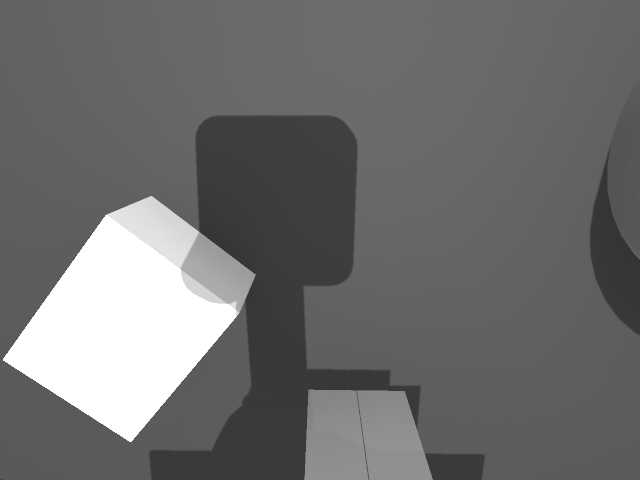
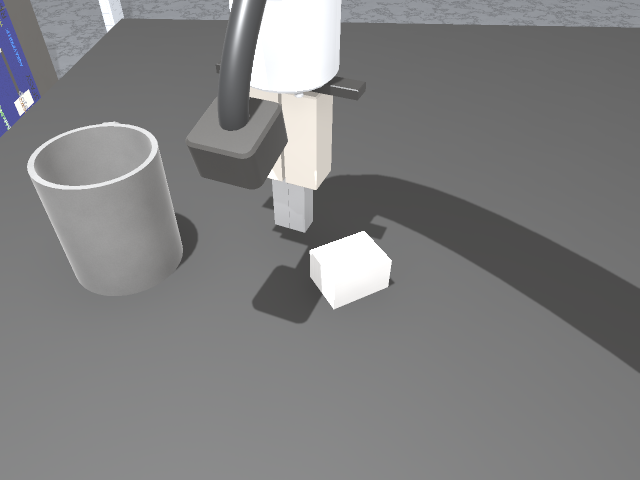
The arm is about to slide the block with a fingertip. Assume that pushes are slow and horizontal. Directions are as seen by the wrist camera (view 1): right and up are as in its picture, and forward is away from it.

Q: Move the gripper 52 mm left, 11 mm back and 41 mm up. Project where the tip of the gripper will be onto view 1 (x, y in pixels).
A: [133, 250]

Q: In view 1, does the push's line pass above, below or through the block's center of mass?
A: Above it

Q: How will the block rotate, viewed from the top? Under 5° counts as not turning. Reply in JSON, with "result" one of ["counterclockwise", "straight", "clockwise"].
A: {"result": "counterclockwise"}
